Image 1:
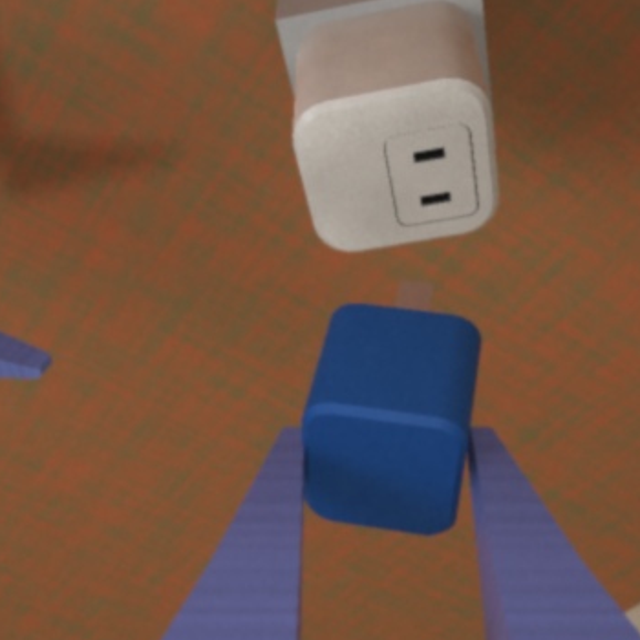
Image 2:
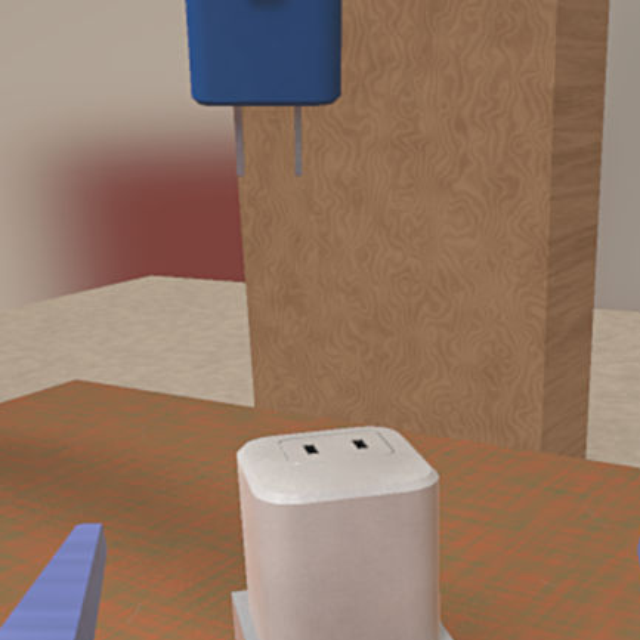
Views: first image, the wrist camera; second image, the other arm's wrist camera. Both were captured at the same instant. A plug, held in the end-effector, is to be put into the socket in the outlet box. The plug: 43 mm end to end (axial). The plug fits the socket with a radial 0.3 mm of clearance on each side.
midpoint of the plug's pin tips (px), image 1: (415, 309)
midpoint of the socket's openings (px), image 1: (432, 177)
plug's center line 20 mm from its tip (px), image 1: (400, 381)
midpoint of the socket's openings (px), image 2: (335, 446)
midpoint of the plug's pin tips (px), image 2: (270, 173)
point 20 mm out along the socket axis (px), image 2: (332, 368)
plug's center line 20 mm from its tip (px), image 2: (267, 76)
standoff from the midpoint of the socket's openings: 66.8 mm
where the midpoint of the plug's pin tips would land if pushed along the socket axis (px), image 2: (287, 460)
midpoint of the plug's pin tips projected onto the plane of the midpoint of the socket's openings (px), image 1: (399, 134)

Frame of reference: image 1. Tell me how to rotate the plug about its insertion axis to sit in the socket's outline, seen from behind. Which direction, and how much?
Counterclockwise, 11.5 degrees

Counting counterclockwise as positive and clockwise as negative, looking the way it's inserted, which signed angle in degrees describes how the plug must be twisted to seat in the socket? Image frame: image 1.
11.5°

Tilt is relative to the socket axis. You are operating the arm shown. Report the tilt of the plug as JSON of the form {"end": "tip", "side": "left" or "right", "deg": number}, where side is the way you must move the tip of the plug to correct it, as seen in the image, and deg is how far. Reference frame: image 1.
{"end": "tip", "side": "left", "deg": 11.2}

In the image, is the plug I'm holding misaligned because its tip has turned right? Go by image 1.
Yes

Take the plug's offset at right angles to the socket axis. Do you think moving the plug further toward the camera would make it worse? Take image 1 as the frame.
Yes

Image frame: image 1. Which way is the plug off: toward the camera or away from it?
Toward the camera, 13.1 mm.

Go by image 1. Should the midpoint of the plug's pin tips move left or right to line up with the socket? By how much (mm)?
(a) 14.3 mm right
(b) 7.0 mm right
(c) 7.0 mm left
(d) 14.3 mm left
b

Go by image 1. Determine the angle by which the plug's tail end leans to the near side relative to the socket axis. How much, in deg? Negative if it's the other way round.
-0.7

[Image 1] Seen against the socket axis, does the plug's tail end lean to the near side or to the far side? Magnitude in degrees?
far side, 0.7°
